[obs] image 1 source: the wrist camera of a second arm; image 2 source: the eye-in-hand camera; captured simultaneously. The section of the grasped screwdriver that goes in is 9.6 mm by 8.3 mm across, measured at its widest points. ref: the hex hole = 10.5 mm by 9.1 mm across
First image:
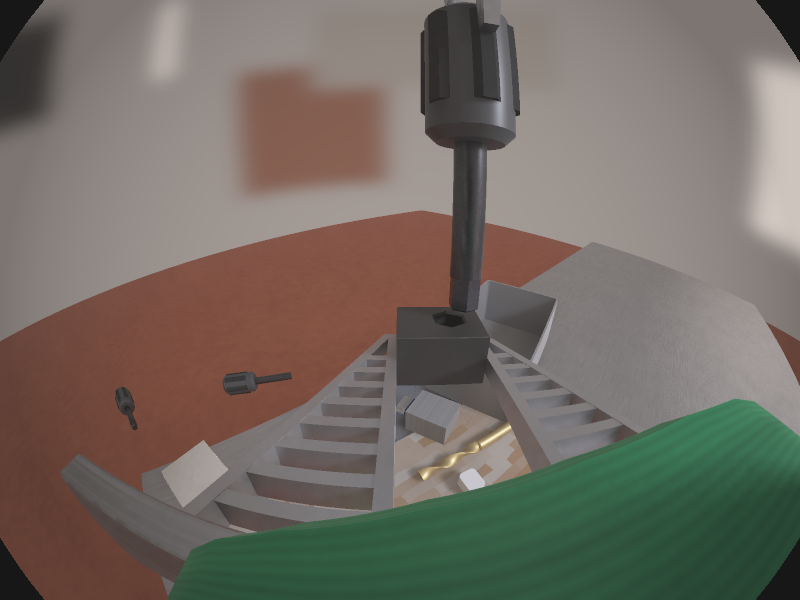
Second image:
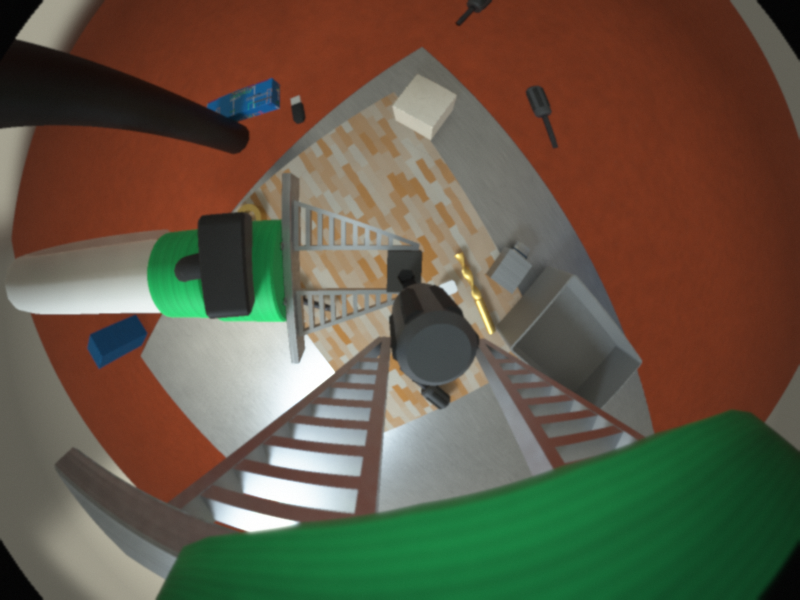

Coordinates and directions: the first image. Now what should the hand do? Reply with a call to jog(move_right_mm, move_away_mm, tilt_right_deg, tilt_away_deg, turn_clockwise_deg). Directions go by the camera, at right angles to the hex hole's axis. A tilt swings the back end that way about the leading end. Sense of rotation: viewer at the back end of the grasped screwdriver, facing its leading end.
jog(-4.2, -3.2, 0, -2, 0)

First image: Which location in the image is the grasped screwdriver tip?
[463, 307]

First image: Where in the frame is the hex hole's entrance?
[448, 318]

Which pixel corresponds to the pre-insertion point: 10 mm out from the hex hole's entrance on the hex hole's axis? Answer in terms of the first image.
[450, 287]

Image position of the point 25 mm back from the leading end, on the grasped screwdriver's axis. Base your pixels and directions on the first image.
[468, 226]

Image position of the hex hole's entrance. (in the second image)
[406, 277]

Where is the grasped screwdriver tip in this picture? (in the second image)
[409, 285]

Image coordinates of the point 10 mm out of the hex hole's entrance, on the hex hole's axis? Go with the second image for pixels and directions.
[407, 280]

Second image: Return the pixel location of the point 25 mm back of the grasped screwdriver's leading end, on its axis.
[414, 296]

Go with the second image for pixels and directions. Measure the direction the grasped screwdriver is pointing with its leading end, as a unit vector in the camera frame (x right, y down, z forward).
[-0.06, -0.27, 0.96]

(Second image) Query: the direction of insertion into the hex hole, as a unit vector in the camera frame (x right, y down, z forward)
[-0.02, -0.26, 0.96]

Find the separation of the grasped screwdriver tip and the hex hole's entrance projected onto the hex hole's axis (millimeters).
2.7

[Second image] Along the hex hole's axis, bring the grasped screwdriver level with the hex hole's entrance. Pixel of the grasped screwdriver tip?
[409, 284]

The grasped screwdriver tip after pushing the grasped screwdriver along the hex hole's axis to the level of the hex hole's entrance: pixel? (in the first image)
[462, 315]

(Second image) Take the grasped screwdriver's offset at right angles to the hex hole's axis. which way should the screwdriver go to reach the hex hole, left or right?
left

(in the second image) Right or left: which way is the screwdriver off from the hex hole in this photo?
It's off to the right.

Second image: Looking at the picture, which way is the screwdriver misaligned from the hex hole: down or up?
Down
